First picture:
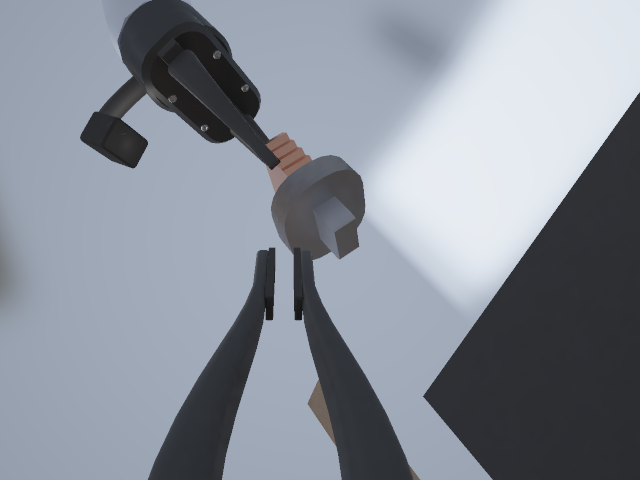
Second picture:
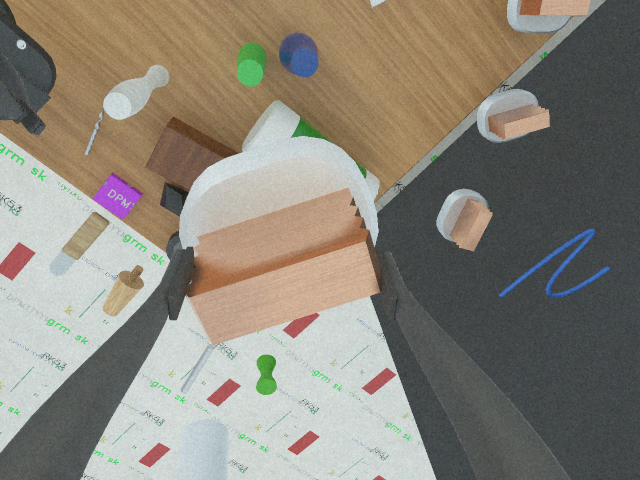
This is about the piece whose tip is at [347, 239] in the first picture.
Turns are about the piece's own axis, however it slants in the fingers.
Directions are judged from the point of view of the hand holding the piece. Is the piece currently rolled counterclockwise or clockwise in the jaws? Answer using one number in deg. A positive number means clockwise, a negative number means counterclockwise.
-19.2
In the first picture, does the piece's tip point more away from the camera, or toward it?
toward
